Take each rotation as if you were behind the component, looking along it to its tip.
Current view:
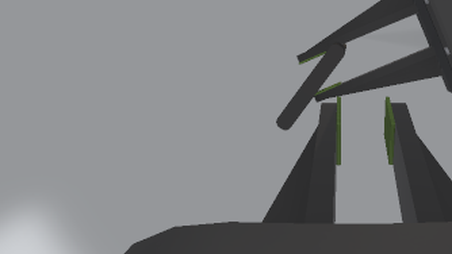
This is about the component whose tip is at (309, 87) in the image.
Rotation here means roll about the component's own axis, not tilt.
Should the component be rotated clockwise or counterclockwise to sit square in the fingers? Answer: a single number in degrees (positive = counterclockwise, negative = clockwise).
+30
